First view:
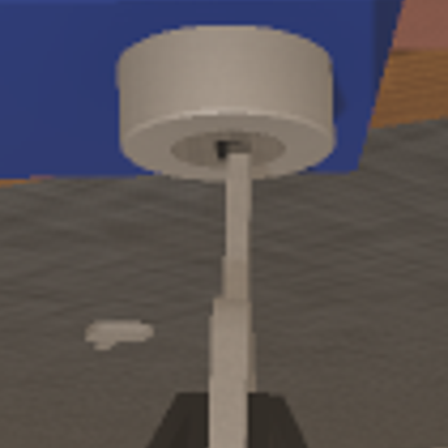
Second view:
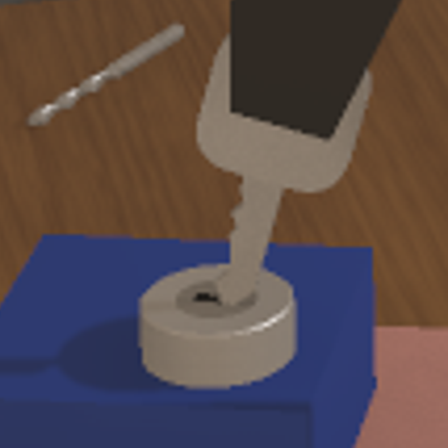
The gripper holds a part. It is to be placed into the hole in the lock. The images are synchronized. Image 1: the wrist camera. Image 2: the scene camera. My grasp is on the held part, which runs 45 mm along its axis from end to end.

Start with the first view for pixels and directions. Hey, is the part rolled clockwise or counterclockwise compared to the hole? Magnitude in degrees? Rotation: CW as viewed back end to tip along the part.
2° counterclockwise
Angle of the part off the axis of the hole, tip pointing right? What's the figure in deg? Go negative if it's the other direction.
3
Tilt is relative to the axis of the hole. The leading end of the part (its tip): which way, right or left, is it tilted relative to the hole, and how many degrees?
Right, 3°
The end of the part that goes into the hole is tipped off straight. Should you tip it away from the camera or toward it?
toward
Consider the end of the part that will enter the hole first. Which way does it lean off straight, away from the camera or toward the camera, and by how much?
Away from the camera, 16°
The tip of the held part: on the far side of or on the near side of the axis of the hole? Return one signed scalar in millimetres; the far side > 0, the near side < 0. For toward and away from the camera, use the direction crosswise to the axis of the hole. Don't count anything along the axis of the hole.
-2.2
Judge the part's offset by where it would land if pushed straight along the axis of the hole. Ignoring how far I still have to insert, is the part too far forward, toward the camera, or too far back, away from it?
It's too far forward.
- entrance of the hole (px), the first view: [228, 150]
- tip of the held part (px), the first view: [240, 147]
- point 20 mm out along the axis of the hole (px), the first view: [235, 331]
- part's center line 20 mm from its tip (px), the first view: [236, 315]
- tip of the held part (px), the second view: [228, 300]
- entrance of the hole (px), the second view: [216, 298]
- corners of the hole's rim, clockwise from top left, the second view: [196, 293], [241, 295], [237, 303], [192, 301]
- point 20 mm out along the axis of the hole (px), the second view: [212, 180]
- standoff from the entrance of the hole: 0.5 mm
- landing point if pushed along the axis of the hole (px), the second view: [228, 303]
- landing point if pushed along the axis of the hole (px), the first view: [240, 143]
